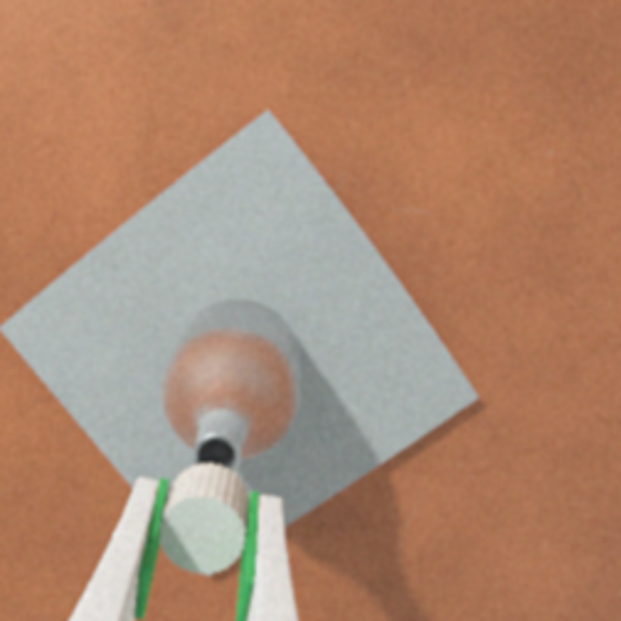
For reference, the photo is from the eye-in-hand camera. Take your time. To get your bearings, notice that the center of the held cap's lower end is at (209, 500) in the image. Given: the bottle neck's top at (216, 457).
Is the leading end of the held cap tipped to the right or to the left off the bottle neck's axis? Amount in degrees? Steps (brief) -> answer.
Leading end at (209, 500)
10 mm back along its center line: (205, 520)
If it were straight, that would be at (205, 520)
The difference has a component of 0.0 px to the right
At about 4.89 px/mm, that's 0.0 / 4.89 = 0.0 mm
Its rear end leans asin(0.0 / 10) = 0° that way
Answer: 0°
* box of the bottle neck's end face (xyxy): [192, 434, 239, 479]
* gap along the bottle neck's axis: 24.8 mm
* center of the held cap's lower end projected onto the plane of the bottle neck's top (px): (218, 459)
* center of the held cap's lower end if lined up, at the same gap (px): (206, 498)
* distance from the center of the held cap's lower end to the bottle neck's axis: 0.8 mm
